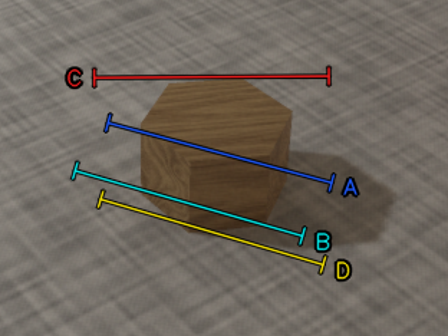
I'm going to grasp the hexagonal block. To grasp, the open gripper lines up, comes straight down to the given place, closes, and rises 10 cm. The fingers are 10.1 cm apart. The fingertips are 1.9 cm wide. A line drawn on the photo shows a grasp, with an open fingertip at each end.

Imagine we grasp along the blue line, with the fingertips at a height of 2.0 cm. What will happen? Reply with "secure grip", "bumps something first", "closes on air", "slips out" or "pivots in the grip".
secure grip
